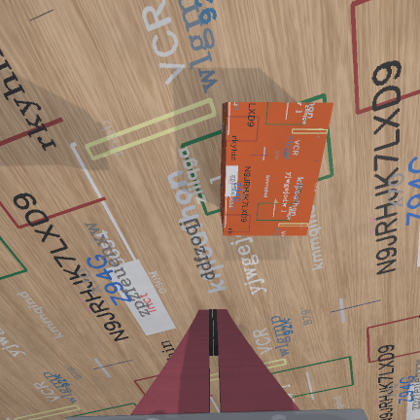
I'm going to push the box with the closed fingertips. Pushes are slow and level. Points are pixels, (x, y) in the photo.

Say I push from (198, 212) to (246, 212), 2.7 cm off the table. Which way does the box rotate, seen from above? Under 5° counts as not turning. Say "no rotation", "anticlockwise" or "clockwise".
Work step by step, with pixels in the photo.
In the photo, it goes mostly right.
The center of mass is at (263, 167).
The push's line passes below the center of mass.
Pushing right, below the center of mass, turns it counterclockwise.
Answer: anticlockwise
